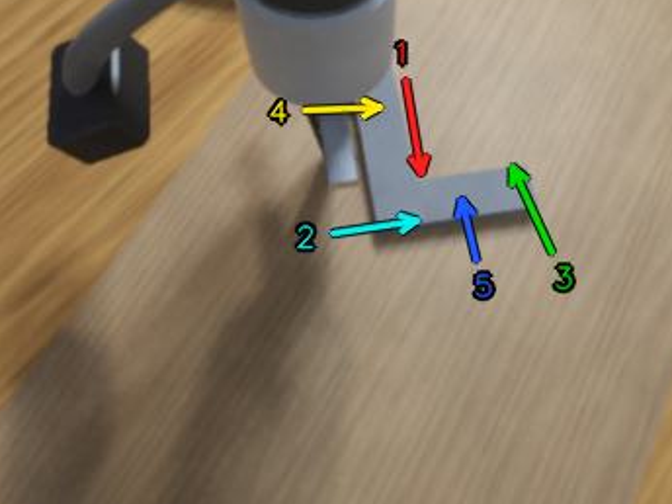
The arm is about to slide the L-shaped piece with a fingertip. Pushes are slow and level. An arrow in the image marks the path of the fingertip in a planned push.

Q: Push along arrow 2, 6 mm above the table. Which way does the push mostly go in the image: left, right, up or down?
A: right

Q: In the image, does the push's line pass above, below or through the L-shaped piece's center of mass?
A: Below it

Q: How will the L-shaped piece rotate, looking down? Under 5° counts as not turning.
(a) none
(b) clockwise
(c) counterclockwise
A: c
